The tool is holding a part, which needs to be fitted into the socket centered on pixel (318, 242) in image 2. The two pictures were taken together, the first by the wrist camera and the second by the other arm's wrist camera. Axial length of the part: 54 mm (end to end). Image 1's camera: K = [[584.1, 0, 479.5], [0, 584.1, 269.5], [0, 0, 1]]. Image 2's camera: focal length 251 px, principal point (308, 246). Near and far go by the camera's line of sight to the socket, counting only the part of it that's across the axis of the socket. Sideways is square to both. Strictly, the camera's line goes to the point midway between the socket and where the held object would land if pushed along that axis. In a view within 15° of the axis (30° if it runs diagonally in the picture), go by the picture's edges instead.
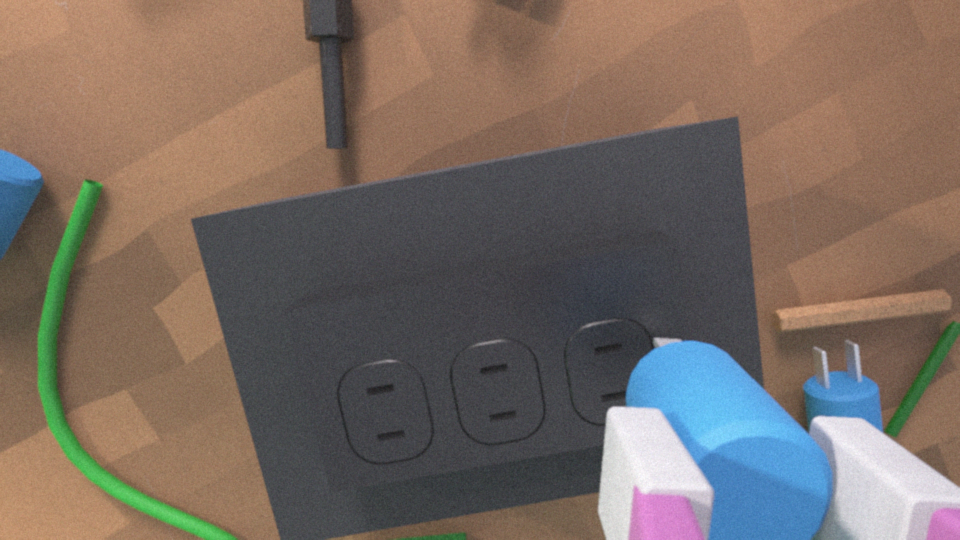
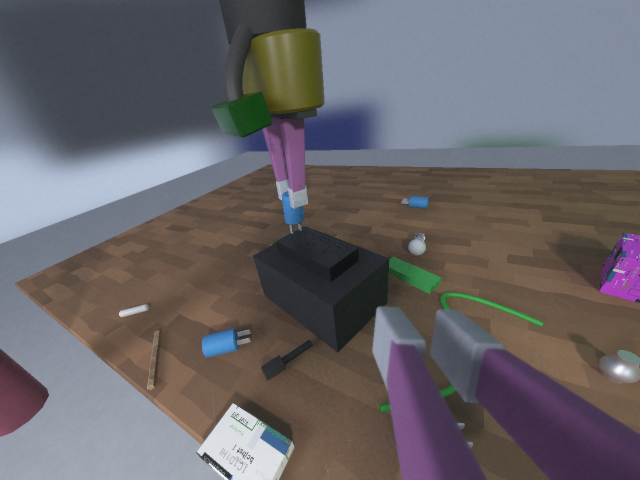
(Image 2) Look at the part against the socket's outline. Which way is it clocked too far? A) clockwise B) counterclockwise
A
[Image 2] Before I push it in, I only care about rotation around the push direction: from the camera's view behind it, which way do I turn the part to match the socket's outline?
Counterclockwise
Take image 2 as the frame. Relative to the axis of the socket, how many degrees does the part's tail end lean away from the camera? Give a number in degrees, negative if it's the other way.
-2
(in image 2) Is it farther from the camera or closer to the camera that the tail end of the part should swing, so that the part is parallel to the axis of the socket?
farther
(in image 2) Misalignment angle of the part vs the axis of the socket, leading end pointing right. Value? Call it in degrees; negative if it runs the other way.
-3
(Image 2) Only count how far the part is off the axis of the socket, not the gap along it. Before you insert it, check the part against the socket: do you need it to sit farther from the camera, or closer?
Closer
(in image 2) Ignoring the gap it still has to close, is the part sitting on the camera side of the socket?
No
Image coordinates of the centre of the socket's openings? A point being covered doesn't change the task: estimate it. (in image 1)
(498, 393)
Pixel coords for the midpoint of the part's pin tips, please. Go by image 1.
(663, 365)
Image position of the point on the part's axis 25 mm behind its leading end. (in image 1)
(695, 412)
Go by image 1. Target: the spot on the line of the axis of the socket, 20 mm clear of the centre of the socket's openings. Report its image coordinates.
(501, 429)
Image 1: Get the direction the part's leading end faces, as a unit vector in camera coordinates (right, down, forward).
[0.05, -0.22, 0.97]
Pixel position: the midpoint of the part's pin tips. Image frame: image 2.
(296, 231)
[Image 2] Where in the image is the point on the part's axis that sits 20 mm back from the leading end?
(294, 218)
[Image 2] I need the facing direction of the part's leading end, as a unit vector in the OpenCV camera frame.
[0.07, 0.83, 0.56]
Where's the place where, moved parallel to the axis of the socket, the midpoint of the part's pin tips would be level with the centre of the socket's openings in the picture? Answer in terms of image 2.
(296, 233)
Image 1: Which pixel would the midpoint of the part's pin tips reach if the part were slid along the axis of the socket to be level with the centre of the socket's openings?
(659, 360)
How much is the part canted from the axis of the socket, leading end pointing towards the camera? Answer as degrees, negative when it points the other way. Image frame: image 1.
0
